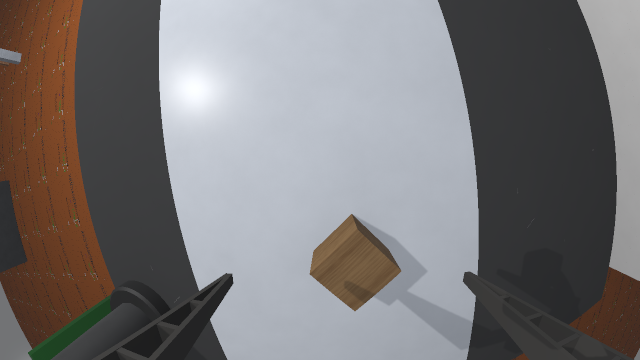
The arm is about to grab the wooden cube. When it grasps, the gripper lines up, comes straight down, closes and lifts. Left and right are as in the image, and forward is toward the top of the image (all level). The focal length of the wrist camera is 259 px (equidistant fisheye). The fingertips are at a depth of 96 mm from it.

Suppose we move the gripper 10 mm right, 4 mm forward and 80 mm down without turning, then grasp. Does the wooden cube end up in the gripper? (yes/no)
no

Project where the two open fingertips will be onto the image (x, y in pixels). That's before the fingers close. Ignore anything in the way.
(286, 222) and (424, 222)

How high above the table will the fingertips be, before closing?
28 mm

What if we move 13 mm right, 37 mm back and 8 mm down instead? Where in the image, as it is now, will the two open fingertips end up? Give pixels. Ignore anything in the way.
(273, 336) and (463, 328)

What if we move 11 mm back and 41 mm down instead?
(259, 263) and (428, 263)

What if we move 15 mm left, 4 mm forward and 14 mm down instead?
(212, 255) and (422, 259)
